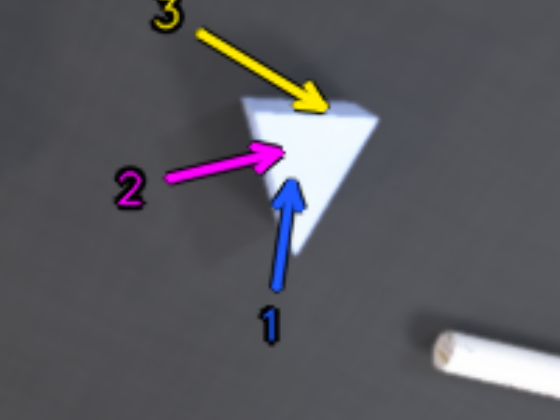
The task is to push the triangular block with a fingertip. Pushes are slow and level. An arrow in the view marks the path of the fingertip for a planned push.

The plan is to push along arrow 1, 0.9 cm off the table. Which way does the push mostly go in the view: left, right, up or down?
up

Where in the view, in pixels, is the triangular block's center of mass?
(299, 154)

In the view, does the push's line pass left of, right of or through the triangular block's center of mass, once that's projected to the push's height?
Through it

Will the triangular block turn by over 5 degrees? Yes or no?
No
